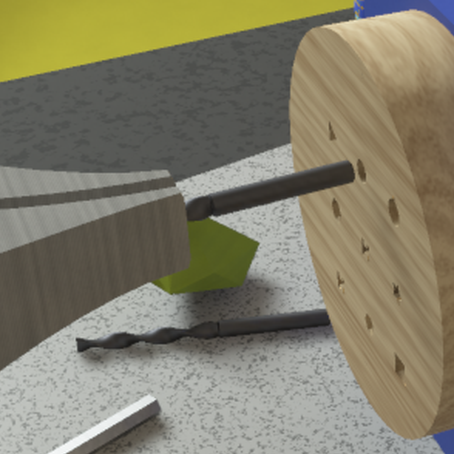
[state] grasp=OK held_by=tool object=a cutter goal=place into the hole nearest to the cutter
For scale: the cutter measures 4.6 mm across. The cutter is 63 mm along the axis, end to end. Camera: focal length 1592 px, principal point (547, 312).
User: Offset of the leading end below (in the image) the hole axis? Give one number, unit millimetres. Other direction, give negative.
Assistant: -0.5

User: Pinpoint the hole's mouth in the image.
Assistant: (361, 171)

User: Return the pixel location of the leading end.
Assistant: (351, 170)

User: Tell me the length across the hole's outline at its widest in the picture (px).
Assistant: 25

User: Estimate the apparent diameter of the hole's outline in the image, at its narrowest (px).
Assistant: 7

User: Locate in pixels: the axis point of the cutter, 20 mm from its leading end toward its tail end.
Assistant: (253, 195)

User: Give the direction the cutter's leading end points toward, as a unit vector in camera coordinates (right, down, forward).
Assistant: [0.89, -0.27, 0.36]

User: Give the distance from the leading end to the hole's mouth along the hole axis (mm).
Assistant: 1.9

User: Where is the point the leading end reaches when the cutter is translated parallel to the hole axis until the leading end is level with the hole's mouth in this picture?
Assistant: (360, 168)

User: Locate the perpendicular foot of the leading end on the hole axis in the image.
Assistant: (352, 173)

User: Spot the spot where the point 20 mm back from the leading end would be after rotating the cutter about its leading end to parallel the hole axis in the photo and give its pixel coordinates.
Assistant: (252, 192)
